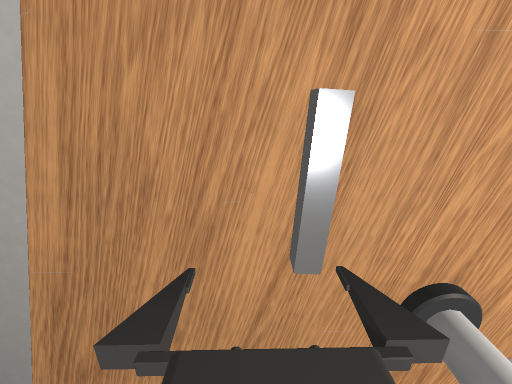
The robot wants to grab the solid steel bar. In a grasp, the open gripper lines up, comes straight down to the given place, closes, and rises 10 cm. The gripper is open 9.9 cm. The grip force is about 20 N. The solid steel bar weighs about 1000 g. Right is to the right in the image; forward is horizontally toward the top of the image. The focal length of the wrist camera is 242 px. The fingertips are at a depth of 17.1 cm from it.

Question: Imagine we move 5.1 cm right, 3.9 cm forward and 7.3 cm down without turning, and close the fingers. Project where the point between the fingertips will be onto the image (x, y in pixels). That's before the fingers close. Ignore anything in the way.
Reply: (316, 184)

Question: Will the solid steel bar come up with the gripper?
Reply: Yes.

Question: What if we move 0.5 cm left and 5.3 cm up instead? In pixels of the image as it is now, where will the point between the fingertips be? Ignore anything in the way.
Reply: (262, 336)

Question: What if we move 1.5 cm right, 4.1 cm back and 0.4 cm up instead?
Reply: (285, 317)
